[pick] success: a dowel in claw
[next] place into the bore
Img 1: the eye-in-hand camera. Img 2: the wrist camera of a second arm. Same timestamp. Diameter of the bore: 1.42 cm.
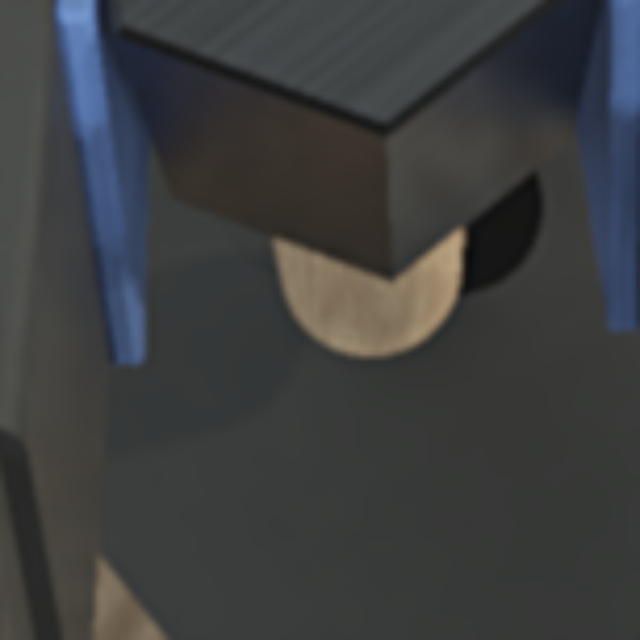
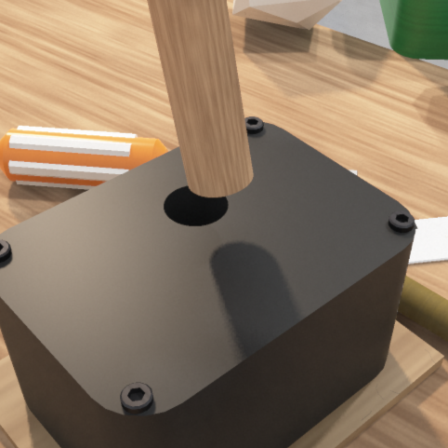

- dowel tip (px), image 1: (370, 266)
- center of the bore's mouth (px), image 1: (455, 205)
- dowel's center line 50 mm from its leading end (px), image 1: (357, 74)
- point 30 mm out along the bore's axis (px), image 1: (422, 162)
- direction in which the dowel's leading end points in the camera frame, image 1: [0.02, 0.38, 0.92]
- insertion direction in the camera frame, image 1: [0.12, 0.24, 0.96]
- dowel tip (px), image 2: (220, 178)
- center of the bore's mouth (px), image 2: (196, 205)
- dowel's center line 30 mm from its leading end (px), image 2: (193, 35)
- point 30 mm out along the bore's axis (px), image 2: (189, 82)
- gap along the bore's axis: 11.6 mm
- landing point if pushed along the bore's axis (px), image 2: (221, 221)
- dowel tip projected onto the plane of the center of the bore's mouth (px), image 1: (386, 277)

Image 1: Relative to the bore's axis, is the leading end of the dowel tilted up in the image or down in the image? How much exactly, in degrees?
down, 8.3 degrees

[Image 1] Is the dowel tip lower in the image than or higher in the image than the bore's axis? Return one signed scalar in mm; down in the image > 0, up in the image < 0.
5.6

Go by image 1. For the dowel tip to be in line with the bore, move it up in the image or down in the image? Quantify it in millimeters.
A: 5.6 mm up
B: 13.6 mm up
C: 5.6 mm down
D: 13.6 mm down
A

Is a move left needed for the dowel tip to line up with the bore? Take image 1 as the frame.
no

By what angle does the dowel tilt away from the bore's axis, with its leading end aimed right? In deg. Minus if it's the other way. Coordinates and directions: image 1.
-5.3

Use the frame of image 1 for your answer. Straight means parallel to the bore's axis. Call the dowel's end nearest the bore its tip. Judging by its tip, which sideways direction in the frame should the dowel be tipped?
Right
